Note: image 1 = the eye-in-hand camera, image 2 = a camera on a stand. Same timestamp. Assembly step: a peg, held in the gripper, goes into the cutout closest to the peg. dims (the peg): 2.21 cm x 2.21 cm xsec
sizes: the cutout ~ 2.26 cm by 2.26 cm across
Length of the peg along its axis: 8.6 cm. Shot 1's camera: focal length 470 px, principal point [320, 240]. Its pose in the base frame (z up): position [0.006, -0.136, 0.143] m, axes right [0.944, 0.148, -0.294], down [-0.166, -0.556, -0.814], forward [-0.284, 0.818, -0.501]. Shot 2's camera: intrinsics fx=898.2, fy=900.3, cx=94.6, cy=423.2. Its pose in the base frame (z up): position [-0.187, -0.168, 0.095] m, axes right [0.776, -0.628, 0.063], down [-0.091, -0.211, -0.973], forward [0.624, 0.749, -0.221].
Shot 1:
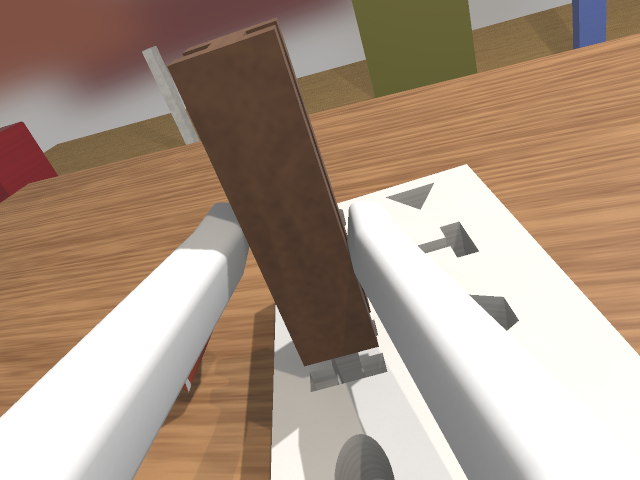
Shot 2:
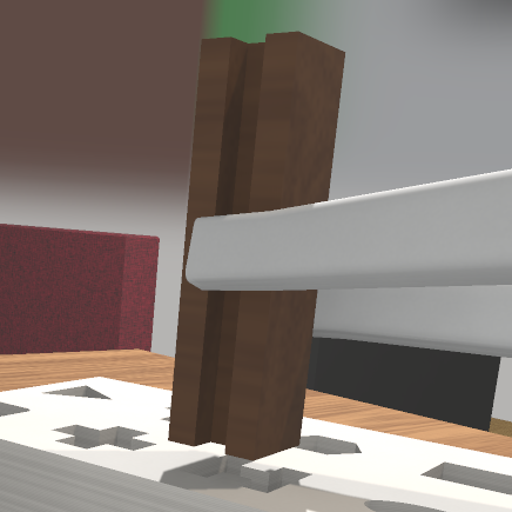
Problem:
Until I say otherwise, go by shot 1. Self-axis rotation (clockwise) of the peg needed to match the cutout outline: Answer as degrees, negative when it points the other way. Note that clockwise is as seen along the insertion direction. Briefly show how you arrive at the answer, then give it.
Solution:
Across its tip, its midline runs from [303, 339] to [373, 320]
Matched to the cutout, that would run from [303, 340] to [372, 320]
So it's rolled about 0°
So: 0
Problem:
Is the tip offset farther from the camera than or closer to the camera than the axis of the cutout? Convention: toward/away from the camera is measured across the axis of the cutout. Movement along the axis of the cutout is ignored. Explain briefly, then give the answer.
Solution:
Shot 1: tip at [337, 330], cutout at [344, 353]
Shot 2: tip at [234, 442], cutout at [246, 472]
Let g be the gap along the axis, d the offset away from shot 1's camera, and s the offset to the right in shot 1
s ≈ 0.6 mm
In shot 1 it looks 7.1 mm out along the axis: 0.72 g + 0.69 d = 7.1
In shot 2 it looks -3.4 mm across the axis (right is positive): -0.95 d + 0.32 s = -3.4
Solving: g = 6.2 mm, d = 3.8 mm
So: farther
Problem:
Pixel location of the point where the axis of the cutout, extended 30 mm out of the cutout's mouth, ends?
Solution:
[314, 276]
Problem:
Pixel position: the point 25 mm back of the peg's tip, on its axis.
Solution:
[313, 265]
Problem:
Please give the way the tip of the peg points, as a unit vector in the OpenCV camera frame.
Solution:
[0.29, 0.81, 0.50]
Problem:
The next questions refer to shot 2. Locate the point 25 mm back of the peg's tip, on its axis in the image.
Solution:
[245, 334]
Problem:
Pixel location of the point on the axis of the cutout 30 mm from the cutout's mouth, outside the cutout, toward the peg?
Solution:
[259, 342]
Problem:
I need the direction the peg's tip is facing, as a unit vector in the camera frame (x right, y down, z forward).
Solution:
[-0.06, 0.97, 0.22]
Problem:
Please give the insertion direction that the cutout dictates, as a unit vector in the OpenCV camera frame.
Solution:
[-0.06, 0.97, 0.22]
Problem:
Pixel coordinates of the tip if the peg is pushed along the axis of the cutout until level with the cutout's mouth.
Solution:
[231, 468]
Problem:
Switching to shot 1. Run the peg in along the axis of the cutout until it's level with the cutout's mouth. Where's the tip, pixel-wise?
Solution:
[343, 344]
